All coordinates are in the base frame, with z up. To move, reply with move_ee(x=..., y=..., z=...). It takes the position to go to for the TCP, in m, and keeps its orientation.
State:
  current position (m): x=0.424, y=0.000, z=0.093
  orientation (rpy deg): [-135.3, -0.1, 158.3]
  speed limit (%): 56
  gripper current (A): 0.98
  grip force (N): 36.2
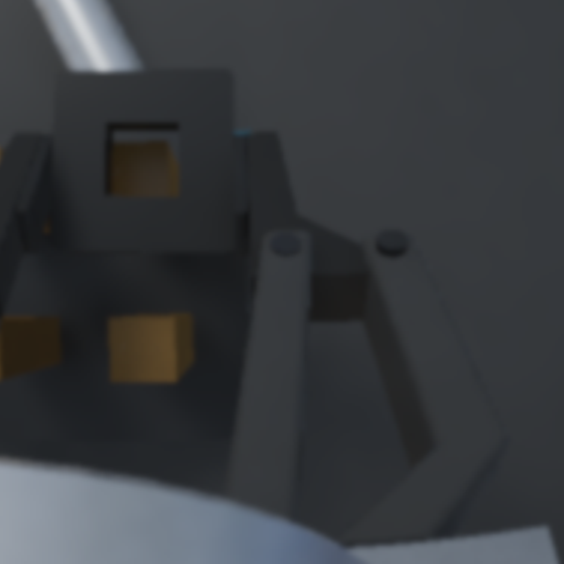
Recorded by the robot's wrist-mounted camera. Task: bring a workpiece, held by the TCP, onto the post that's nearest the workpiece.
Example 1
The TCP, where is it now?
x=0.424, y=0.000, z=0.093
